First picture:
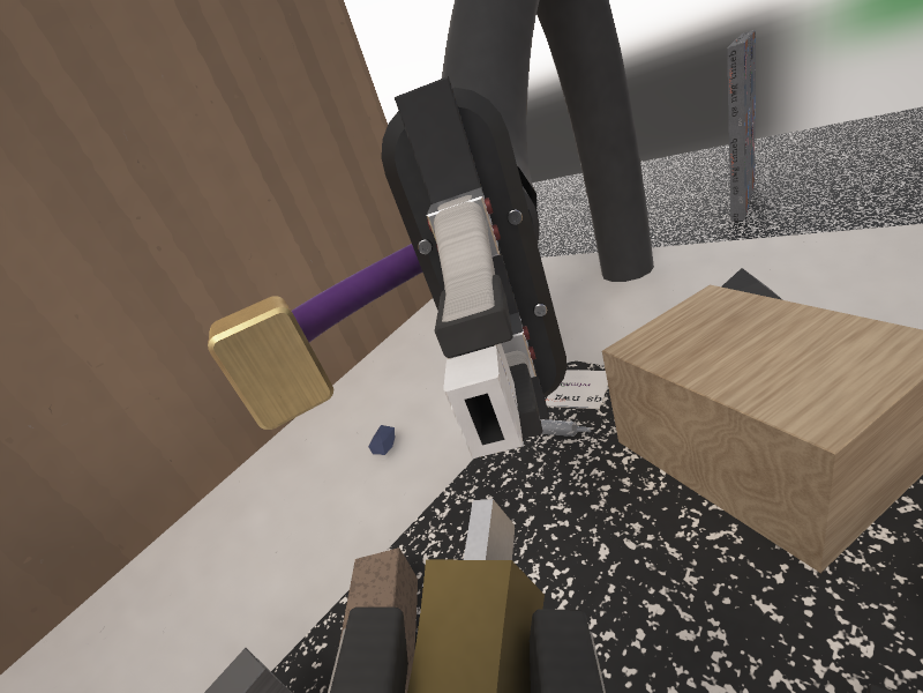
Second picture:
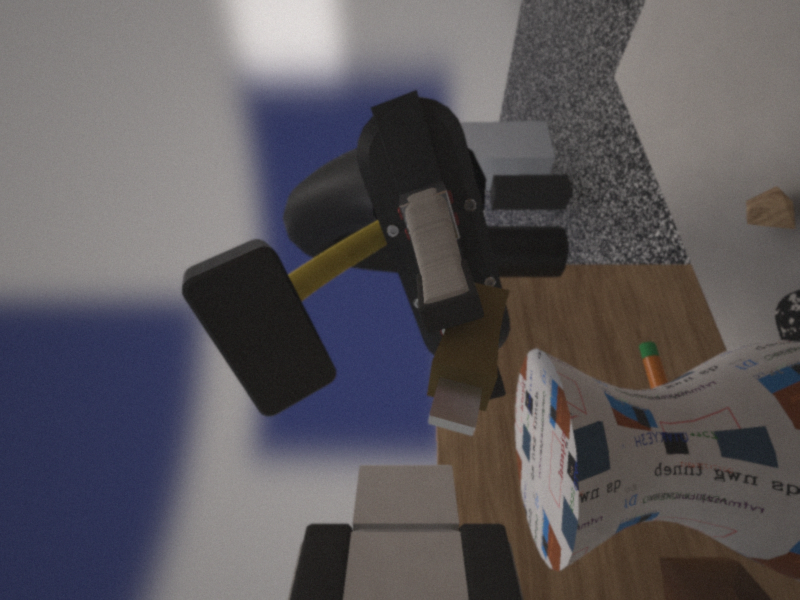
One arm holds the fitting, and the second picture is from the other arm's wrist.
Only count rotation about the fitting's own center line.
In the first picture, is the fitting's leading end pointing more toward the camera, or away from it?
away

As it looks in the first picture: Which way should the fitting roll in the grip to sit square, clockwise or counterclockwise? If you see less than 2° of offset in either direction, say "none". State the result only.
clockwise

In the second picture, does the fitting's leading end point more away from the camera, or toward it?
toward
